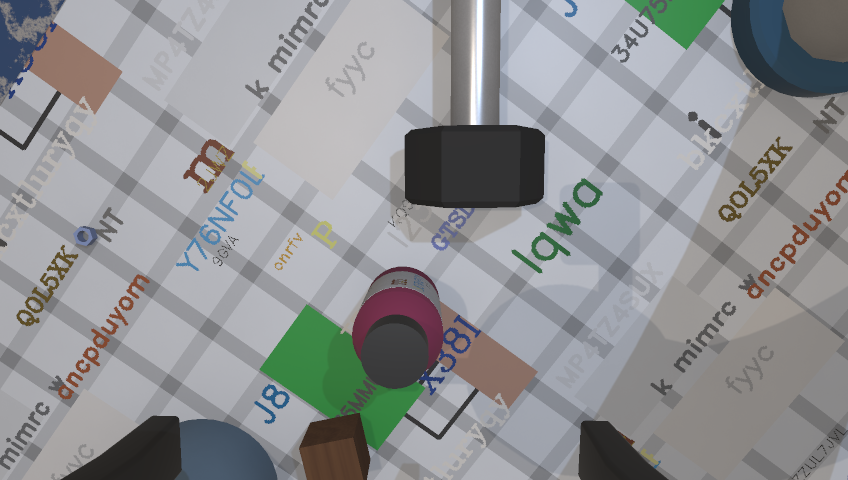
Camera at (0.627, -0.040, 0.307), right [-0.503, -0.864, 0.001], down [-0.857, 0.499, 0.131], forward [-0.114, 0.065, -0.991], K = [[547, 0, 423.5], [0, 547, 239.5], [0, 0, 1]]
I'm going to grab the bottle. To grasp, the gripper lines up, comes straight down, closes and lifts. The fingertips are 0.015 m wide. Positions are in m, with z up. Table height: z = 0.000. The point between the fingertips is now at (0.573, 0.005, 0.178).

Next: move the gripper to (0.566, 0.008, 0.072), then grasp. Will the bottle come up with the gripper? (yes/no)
yes

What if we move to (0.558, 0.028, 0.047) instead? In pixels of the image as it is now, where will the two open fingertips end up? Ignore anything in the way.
(273, 358) and (476, 361)

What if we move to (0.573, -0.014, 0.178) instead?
(243, 409) and (646, 413)

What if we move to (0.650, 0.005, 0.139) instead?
(97, 174) and (424, 178)

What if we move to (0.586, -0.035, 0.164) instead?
(298, 306) and (671, 311)

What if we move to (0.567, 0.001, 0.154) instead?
(236, 414) and (576, 418)

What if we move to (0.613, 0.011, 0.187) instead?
(38, 334) and (481, 339)

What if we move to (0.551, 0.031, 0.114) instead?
(228, 438) and (496, 441)
